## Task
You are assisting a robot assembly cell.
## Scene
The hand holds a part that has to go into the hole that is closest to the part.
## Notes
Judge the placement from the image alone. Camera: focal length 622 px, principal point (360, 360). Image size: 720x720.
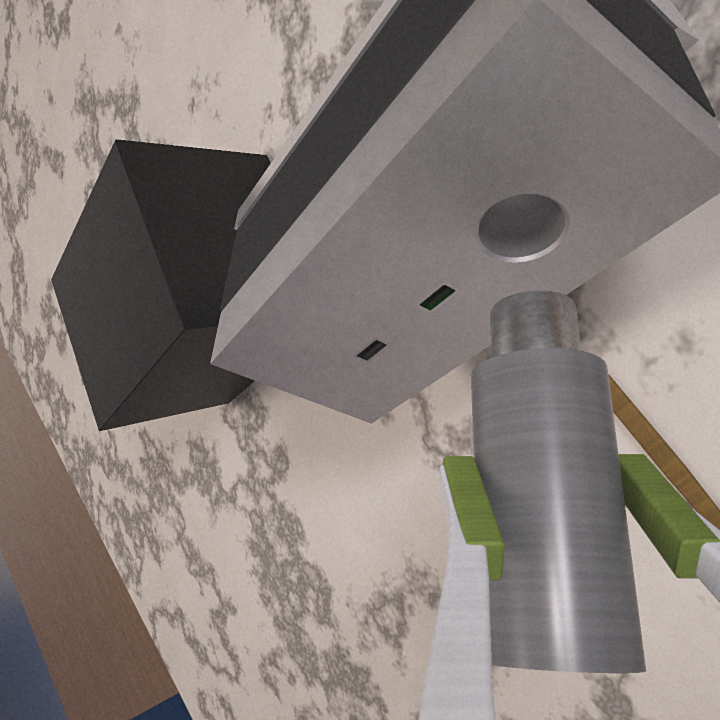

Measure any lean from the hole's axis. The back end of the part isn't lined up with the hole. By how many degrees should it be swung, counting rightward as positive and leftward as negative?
+4°

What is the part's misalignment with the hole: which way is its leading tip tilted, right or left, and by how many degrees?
Right, 4 degrees

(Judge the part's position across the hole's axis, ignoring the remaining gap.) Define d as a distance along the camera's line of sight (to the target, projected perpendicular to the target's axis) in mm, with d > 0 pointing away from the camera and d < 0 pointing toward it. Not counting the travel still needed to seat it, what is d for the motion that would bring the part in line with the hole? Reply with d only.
-2.9

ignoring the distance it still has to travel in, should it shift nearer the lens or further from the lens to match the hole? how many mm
nearer the lens, 2.9 mm

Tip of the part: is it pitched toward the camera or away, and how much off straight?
Toward, 12°

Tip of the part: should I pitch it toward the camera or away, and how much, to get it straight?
Away, 12°

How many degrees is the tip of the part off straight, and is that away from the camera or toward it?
12°, toward the camera
